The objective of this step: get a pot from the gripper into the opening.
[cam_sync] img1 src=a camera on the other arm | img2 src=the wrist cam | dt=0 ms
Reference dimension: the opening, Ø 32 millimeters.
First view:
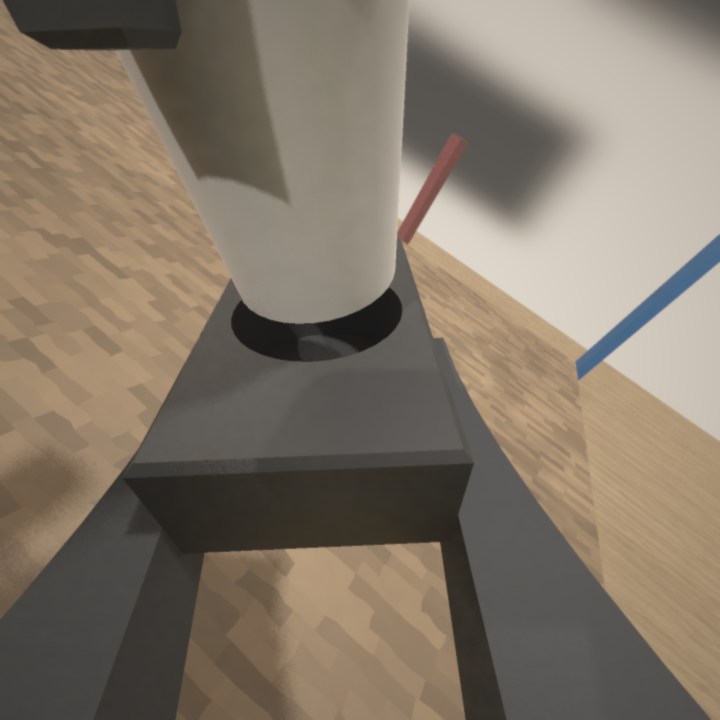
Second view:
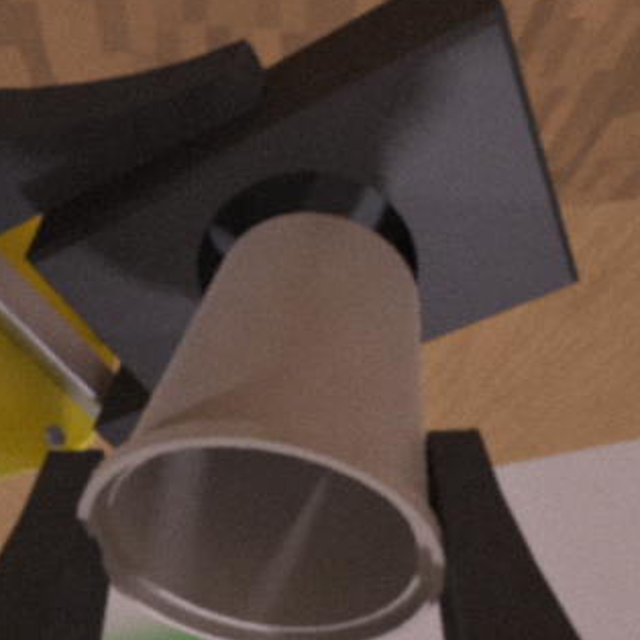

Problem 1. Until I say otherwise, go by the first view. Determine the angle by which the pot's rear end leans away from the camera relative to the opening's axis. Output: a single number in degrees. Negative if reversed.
-7
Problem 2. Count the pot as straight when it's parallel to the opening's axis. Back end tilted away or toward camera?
toward
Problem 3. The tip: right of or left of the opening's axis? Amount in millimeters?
1 mm right
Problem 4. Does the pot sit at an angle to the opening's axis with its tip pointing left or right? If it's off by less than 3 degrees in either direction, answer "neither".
Right
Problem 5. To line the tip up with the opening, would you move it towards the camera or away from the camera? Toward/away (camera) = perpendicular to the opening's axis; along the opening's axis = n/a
Towards
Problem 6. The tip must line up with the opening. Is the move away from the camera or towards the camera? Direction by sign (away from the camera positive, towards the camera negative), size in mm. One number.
-1
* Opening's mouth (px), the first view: (317, 307)
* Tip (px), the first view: (316, 270)
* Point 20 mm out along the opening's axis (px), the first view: (304, 195)
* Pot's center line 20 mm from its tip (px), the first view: (290, 146)
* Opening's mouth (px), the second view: (308, 277)
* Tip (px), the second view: (317, 306)
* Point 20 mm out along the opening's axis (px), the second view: (311, 368)
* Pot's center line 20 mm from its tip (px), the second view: (295, 405)
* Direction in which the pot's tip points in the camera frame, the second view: [0.12, -0.73, 0.67]
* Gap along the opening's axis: 7 mm
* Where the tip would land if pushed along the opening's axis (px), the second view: (315, 277)
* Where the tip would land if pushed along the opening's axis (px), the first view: (320, 305)
